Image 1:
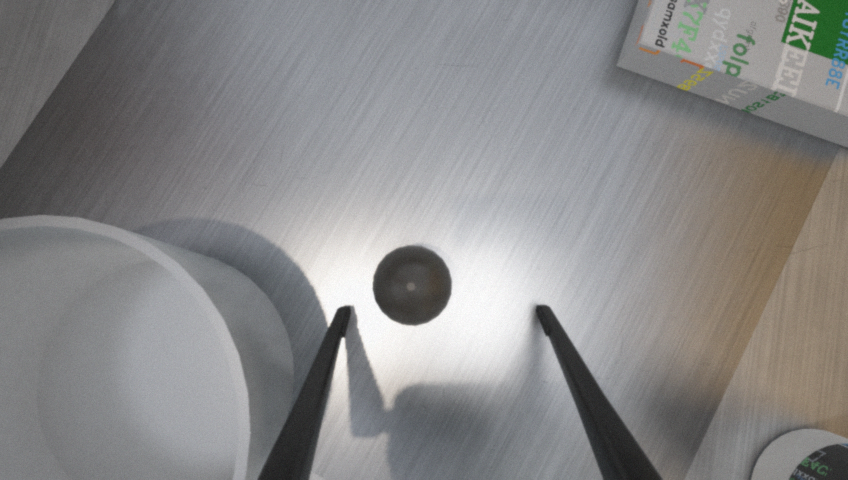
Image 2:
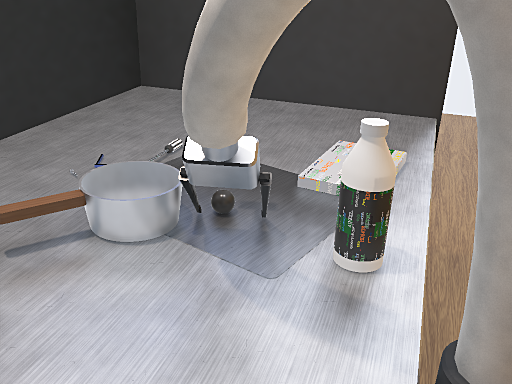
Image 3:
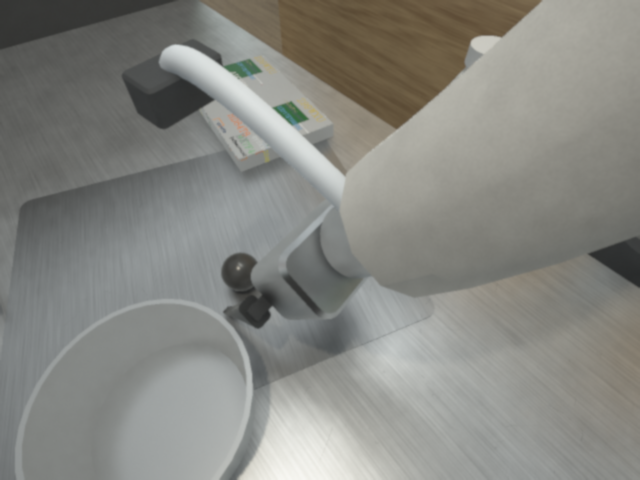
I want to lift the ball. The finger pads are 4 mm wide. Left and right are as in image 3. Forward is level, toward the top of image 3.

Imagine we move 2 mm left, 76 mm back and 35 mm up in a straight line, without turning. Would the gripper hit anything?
Yes.
